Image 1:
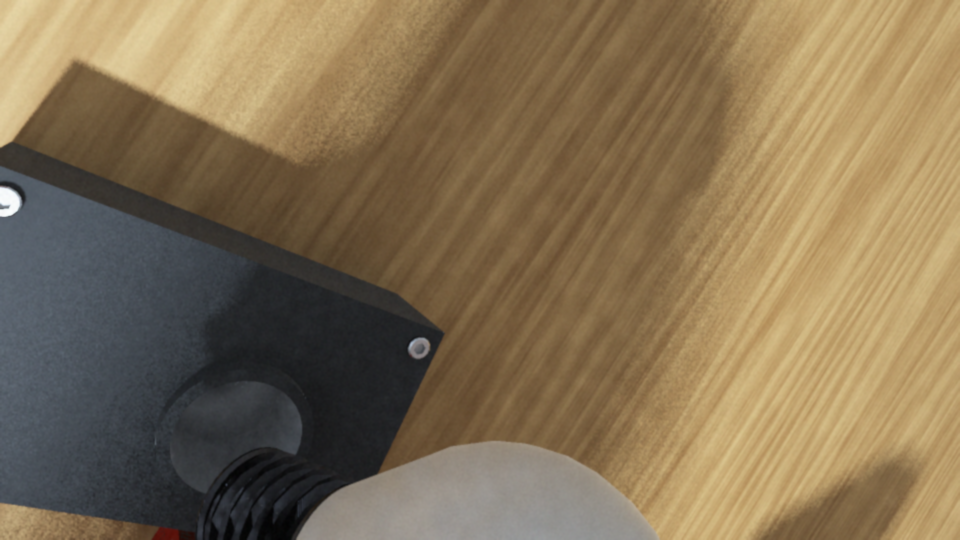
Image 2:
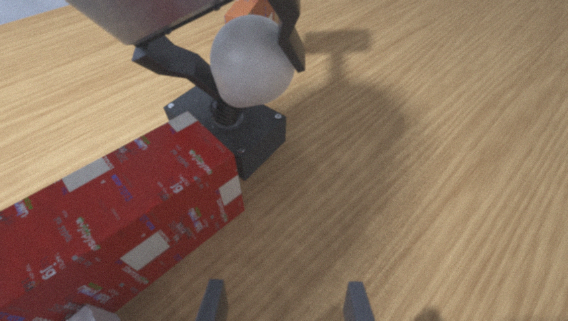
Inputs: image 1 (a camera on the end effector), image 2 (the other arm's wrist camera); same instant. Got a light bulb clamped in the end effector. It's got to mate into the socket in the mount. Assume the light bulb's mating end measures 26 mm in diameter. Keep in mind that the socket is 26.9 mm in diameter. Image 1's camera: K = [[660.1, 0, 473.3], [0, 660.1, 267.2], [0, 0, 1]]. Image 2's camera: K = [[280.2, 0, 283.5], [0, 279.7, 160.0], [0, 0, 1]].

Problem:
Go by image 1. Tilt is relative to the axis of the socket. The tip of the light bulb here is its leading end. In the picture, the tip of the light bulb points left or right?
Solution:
left

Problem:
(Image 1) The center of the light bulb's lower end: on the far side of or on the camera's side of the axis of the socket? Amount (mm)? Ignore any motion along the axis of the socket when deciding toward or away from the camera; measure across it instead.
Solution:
8.8 mm to the far side
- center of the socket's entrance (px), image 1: (238, 439)
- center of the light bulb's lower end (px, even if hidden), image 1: (248, 507)
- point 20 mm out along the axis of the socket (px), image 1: (253, 489)
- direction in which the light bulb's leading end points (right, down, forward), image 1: [-0.82, -0.13, 0.55]
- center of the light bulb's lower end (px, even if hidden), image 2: (223, 114)
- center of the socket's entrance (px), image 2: (228, 117)
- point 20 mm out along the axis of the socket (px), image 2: (225, 100)
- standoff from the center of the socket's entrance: 11.9 mm
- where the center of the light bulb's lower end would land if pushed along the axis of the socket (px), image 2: (225, 124)
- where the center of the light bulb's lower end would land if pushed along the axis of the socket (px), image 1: (240, 476)

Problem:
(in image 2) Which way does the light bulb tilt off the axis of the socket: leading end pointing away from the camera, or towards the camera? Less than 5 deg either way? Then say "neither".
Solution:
away

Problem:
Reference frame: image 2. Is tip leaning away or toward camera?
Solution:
away
